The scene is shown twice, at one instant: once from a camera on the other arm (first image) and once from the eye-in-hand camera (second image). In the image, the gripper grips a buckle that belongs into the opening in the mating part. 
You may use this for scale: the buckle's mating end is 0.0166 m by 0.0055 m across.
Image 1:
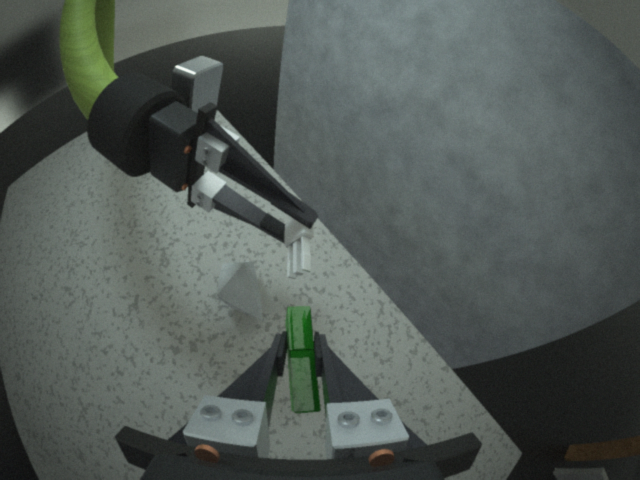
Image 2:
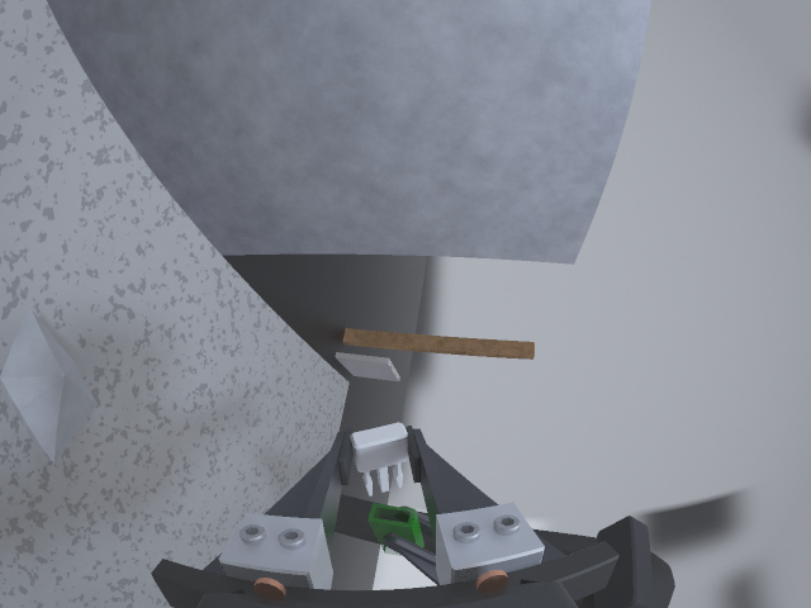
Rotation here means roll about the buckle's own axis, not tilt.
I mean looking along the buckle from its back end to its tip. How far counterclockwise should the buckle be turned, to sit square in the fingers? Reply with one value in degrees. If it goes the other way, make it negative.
-15
